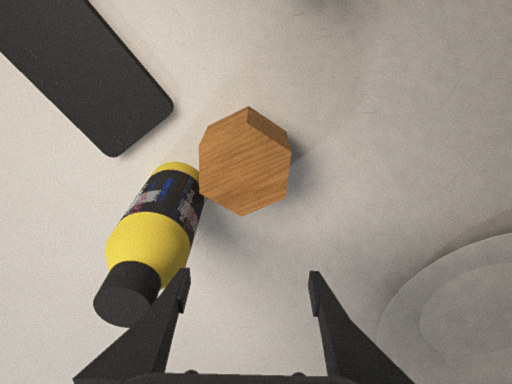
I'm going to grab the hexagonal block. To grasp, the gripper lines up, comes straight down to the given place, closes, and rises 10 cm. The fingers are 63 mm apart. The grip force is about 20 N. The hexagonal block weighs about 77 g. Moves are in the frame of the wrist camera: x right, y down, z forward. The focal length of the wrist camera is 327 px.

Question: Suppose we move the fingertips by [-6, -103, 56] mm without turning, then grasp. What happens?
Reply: It slips out as the fingers close.

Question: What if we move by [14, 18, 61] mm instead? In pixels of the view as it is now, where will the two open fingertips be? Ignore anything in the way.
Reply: [226, 278] and [313, 280]

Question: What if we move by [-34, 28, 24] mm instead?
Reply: [142, 311] and [245, 313]

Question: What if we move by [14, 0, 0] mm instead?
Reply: [216, 274] and [334, 277]

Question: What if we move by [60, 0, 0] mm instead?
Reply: [303, 274] and [420, 277]
